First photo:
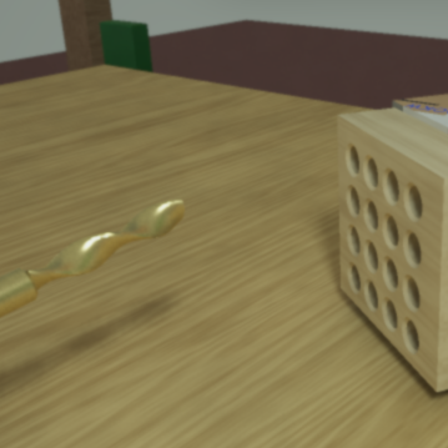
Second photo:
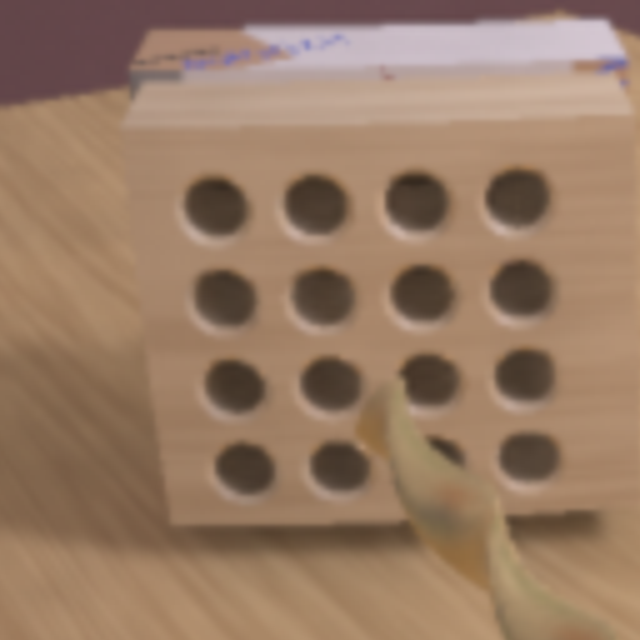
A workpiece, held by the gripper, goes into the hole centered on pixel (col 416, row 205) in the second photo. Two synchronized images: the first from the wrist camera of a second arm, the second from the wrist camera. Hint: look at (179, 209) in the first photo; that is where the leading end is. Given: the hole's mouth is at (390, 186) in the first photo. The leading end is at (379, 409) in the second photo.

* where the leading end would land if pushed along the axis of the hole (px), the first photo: (382, 178)
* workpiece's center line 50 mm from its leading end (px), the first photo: (54, 270)
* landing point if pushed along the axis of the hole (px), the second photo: (377, 200)
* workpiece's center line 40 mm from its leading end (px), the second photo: (515, 586)
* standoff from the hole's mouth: 8.2 cm
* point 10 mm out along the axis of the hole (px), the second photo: (418, 225)
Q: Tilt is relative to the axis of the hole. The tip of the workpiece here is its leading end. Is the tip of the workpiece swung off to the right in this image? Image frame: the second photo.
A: No.
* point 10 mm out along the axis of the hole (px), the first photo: (367, 190)
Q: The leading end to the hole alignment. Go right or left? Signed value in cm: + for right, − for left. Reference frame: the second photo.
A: 0.7
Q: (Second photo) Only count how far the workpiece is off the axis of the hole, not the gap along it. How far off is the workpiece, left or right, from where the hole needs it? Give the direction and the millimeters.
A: 7 mm left
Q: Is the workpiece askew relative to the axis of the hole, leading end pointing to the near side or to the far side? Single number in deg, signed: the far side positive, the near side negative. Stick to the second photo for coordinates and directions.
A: -8
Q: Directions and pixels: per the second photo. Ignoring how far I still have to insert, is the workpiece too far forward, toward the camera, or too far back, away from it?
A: It's too far forward.
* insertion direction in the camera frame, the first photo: [0.92, -0.16, 0.35]
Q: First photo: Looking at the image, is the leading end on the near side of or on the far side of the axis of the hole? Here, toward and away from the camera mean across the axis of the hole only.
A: far side
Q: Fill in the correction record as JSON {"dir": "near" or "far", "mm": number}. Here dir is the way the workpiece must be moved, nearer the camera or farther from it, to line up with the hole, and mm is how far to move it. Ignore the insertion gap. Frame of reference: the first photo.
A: {"dir": "near", "mm": 6}
